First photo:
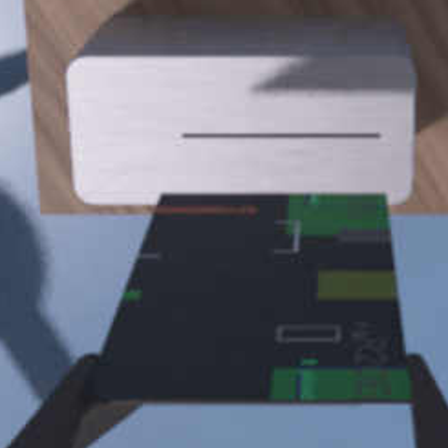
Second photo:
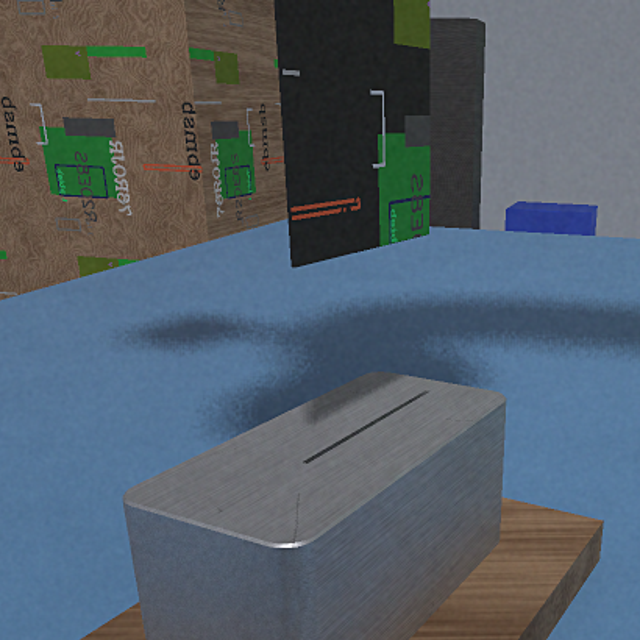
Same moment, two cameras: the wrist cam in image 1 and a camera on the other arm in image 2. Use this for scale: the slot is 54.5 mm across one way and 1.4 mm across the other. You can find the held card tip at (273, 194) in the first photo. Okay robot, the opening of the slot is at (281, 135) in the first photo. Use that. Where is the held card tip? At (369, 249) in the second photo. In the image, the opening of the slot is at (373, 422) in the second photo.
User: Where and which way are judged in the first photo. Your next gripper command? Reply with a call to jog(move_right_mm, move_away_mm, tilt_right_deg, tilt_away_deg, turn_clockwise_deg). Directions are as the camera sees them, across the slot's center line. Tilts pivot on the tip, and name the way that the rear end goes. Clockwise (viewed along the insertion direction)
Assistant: jog(0.0, 0.1, 0, 0, 0)
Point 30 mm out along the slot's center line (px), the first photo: (275, 177)
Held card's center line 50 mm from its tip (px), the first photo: (260, 295)
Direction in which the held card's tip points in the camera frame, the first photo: [0.00, -0.27, 0.96]
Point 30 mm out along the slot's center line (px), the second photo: (370, 297)
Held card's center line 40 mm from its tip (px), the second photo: (363, 43)
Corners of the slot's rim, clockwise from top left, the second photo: (304, 460), (423, 391), (428, 392), (310, 462)
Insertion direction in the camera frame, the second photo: [-0.03, 0.91, 0.41]
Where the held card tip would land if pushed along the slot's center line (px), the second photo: (373, 422)
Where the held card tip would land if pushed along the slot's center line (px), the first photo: (281, 135)
